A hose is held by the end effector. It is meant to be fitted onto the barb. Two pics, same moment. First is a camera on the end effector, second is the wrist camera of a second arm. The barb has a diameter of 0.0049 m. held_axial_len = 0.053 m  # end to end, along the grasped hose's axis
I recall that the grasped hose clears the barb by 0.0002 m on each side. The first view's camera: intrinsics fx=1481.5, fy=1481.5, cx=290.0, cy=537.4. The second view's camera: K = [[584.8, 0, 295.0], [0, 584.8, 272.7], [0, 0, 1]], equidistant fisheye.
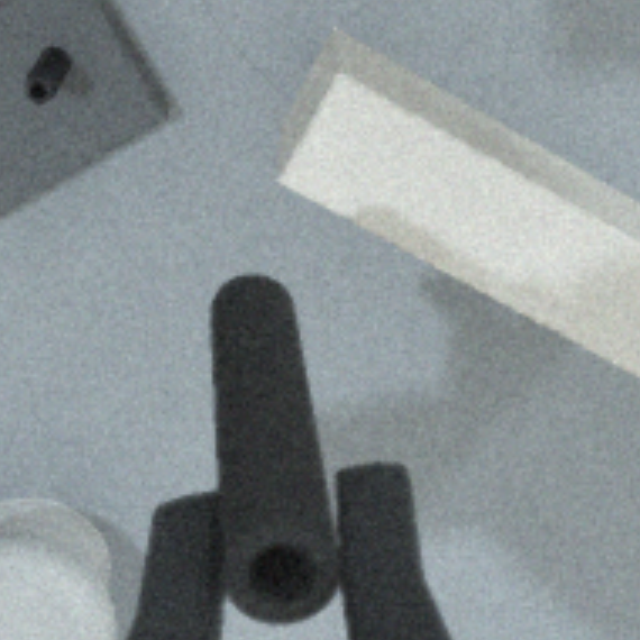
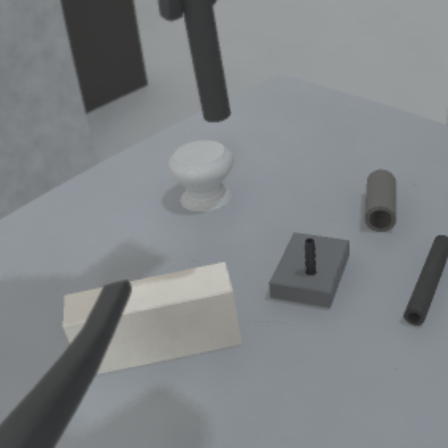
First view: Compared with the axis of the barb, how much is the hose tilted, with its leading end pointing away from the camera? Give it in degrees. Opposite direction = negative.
2

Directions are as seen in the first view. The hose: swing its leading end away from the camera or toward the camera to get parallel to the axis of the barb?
toward

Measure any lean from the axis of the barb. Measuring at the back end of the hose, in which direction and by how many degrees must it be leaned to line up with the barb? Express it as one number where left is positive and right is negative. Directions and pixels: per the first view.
+3°
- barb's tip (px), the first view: [38, 90]
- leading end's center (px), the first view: [252, 313]
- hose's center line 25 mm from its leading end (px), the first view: [263, 414]
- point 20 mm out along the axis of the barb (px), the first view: [15, 129]
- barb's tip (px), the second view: [309, 240]
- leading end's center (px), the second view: [217, 116]
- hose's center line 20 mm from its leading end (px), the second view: [207, 60]
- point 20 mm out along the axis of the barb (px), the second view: [307, 200]
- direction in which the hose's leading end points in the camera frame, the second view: [0.09, 0.72, 0.69]
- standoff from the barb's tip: 65.9 mm
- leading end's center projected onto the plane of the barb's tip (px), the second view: [238, 270]
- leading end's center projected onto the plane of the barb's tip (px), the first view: [263, 139]
